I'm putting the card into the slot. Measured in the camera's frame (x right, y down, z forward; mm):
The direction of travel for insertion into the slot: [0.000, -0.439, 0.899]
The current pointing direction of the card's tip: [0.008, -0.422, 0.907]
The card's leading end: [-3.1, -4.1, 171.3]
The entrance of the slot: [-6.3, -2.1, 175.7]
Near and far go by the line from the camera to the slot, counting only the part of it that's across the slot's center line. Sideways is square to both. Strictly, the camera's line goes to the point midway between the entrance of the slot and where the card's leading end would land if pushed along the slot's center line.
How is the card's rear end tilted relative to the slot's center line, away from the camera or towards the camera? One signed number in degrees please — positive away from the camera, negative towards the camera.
-1

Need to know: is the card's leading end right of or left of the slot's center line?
Right

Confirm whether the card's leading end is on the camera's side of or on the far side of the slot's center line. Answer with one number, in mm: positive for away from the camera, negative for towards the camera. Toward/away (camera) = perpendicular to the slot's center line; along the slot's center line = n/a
-4.0

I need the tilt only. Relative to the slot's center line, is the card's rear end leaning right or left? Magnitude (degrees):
1 degree left
